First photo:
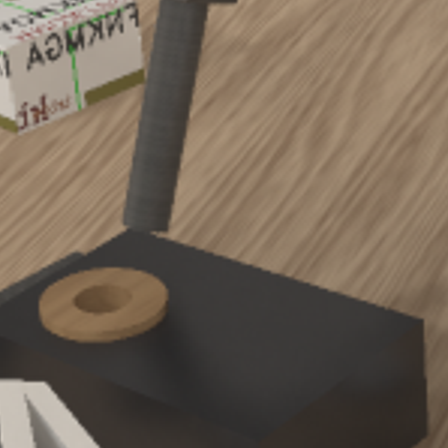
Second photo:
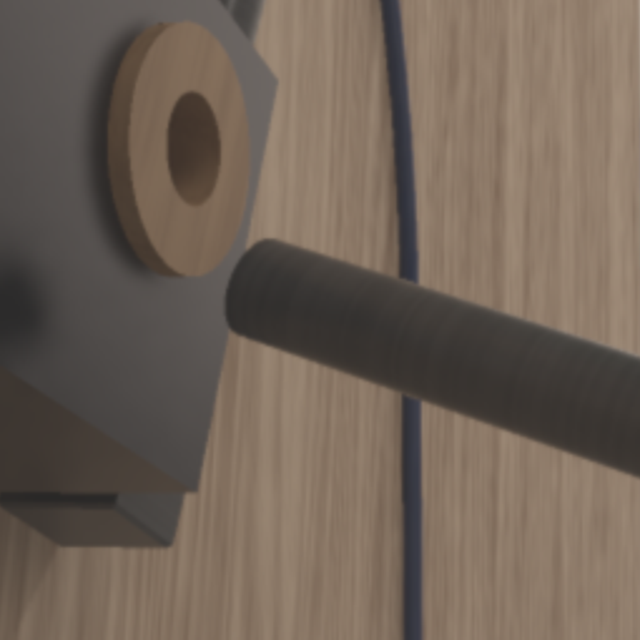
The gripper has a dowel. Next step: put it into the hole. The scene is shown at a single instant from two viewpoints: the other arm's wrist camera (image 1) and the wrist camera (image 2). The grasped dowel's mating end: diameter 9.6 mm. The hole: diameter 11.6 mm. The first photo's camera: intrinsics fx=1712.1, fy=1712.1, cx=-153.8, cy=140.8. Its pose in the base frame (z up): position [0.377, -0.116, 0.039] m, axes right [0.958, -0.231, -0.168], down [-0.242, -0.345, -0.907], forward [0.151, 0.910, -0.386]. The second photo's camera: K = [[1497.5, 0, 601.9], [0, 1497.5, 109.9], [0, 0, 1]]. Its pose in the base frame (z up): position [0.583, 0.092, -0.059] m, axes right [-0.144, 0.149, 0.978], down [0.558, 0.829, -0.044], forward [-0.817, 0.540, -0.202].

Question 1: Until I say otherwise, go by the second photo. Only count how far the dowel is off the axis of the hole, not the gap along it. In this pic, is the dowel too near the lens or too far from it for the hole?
Too near
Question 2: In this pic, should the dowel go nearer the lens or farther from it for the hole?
Farther
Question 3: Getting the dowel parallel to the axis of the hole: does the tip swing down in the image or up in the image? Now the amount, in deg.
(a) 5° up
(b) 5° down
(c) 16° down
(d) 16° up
c
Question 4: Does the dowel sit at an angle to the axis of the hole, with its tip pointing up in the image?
Yes
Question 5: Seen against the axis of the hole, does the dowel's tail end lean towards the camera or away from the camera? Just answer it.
Towards
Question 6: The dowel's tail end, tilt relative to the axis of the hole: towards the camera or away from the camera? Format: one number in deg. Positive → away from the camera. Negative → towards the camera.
-12
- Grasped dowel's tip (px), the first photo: (145, 226)
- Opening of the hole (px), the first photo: (102, 298)
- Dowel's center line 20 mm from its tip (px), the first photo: (162, 130)
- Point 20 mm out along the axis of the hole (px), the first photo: (91, 208)
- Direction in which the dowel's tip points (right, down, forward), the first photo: [-0.13, 0.97, 0.22]
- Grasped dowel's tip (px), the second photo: (258, 287)
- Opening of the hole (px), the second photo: (194, 148)
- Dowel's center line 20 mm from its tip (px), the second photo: (438, 348)
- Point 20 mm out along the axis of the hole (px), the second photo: (384, 140)
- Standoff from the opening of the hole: 0.009 m
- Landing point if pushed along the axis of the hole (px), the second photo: (166, 289)
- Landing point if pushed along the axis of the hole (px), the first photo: (149, 267)
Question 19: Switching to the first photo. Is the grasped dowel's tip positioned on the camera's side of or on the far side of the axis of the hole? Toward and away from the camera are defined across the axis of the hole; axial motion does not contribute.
Far side
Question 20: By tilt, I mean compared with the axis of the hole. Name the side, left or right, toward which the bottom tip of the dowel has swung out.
left
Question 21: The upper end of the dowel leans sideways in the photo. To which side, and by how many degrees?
Right, 16°
